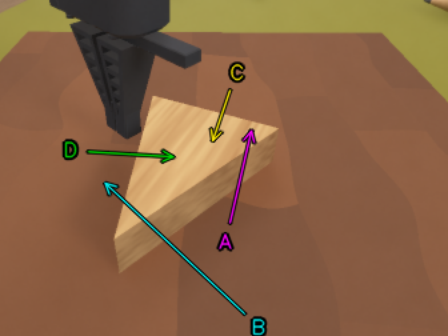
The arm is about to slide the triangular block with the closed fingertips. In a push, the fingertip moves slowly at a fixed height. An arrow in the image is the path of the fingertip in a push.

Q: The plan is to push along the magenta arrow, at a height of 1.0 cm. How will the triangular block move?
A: It slides, and turns counterclockwise by about 20° (seen from above).
